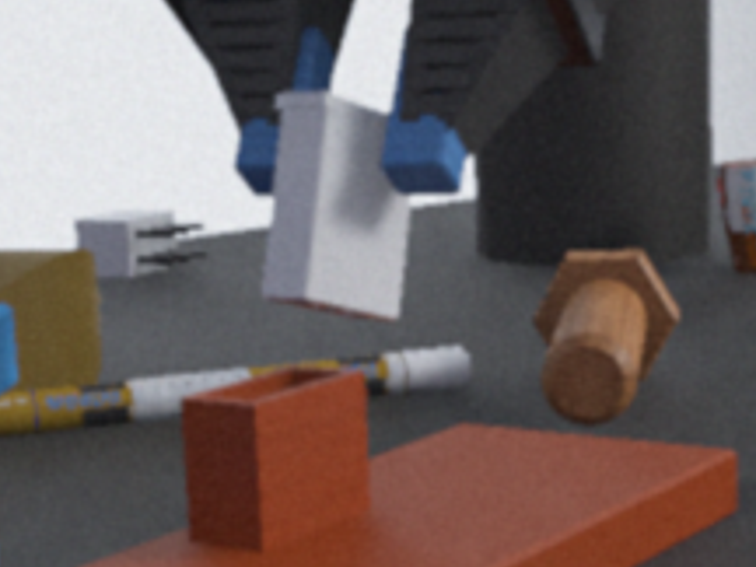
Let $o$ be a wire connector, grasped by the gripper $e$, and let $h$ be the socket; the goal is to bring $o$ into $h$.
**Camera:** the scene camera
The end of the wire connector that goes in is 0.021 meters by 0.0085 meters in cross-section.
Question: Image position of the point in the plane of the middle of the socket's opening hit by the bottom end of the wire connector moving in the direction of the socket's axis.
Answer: [333, 372]
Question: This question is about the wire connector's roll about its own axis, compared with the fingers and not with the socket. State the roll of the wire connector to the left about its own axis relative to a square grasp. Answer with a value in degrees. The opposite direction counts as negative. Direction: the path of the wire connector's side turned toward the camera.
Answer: 19
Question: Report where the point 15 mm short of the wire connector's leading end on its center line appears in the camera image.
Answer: [342, 204]
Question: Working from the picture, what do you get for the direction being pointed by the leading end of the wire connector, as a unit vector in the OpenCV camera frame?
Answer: [-0.11, 0.99, -0.07]
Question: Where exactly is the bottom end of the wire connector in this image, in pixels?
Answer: [330, 309]
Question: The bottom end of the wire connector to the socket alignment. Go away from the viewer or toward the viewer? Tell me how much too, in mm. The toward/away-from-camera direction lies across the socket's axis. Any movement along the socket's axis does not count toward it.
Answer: Can't tell exactly from this view: probably between 10.0 mm toward and 2.0 mm away. I'd look again from closer, or from another side.
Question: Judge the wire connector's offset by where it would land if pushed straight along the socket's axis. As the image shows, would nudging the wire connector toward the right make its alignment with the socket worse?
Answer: Yes
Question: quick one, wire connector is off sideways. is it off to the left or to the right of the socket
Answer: to the right
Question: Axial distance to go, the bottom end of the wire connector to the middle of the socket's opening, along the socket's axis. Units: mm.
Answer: 9.1 mm
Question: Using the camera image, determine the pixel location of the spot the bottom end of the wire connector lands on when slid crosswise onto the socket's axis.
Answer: [270, 319]
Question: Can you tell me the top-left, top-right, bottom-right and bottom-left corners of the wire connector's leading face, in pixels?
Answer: [258, 298], [305, 299], [399, 320], [354, 318]
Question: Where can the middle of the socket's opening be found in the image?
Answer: [274, 383]
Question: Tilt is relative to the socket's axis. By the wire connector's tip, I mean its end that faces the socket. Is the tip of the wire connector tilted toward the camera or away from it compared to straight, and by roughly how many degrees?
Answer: Toward the camera, 14°
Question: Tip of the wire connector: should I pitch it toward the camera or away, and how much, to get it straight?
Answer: Away, 14°
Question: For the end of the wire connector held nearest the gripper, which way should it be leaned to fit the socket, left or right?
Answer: left
